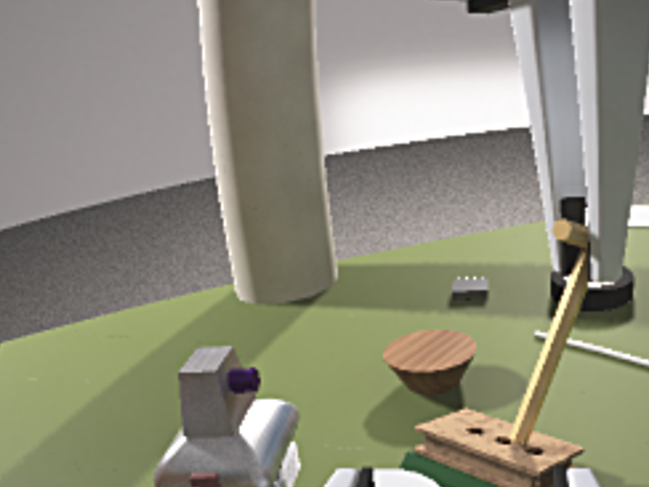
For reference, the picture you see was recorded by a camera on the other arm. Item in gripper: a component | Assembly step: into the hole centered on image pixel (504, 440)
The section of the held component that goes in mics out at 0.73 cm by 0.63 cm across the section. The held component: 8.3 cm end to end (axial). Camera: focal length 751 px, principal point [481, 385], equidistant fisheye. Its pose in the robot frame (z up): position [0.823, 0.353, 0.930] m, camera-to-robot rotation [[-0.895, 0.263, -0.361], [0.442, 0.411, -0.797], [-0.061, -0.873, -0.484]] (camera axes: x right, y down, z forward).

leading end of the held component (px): [518, 441]
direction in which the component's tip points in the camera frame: [-0.33, 0.91, 0.25]
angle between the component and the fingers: 22 deg
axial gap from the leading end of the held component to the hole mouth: 0.9 mm
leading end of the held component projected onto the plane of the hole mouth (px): [517, 443]
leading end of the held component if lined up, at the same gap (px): [504, 438]

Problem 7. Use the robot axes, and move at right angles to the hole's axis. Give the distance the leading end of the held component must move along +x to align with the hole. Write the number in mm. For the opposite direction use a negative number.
+3.4

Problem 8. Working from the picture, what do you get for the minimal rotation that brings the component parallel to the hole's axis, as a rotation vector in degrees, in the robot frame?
[4, 14, 3]

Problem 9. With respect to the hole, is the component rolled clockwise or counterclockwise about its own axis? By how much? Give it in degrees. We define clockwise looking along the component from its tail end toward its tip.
Unclear from this view: probably between 7 deg clockwise and 57 deg counterclockwise. A closer look or another angle would help.

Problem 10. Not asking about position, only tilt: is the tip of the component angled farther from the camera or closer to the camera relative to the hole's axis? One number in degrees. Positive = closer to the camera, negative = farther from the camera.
+3

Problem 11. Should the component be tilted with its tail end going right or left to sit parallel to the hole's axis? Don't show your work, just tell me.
left

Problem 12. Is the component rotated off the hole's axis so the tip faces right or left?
left

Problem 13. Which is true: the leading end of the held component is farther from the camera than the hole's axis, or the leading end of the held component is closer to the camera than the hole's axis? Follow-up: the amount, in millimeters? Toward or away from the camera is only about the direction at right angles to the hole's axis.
Unclear from this view: probably between 7.0 mm closer and 5.0 mm farther. I'd look again from closer, or from another side.
